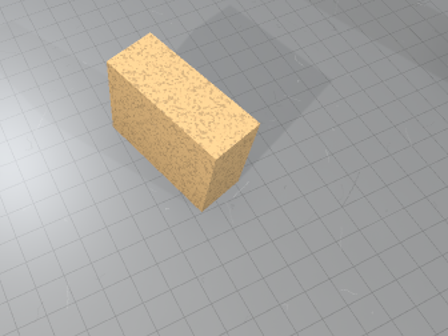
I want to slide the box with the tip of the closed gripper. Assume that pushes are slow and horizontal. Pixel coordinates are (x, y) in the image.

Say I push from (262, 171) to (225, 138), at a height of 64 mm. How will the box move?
It slides along with almost no turn.
